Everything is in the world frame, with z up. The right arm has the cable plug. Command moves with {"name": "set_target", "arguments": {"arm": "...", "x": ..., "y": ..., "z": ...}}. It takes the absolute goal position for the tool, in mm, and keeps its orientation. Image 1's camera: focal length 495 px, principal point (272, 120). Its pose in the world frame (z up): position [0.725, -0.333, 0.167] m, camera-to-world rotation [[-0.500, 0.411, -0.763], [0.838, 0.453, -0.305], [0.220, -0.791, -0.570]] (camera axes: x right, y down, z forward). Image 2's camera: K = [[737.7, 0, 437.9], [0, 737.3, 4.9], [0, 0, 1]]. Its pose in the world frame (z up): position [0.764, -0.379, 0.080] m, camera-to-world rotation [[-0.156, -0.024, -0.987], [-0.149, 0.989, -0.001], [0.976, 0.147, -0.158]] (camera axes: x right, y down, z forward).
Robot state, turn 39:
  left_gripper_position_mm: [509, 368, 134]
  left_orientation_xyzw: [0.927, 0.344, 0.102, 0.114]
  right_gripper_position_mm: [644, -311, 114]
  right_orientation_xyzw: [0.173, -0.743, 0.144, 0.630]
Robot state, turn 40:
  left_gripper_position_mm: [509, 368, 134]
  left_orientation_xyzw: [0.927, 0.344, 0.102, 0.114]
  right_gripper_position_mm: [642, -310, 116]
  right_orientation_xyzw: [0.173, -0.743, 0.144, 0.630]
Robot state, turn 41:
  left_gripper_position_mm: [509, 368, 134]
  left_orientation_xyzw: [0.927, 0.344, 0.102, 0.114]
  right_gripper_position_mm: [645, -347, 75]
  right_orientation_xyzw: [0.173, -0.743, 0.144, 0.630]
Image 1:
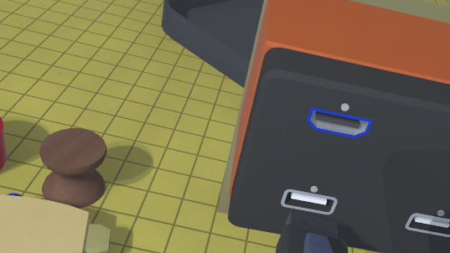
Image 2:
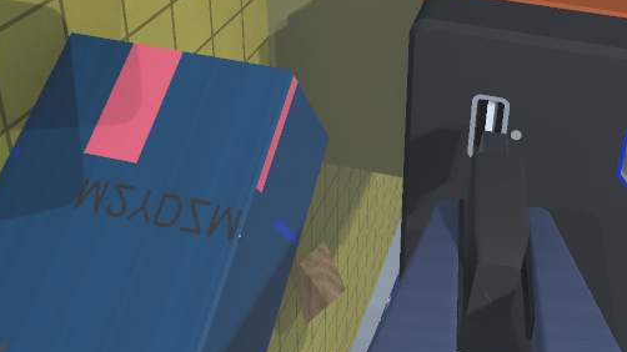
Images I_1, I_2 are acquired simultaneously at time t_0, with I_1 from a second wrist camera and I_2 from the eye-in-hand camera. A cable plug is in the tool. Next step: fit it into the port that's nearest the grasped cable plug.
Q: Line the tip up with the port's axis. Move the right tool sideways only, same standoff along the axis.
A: {"name": "set_target", "arguments": {"arm": "right", "x": 645, "y": -347, "z": 73}}
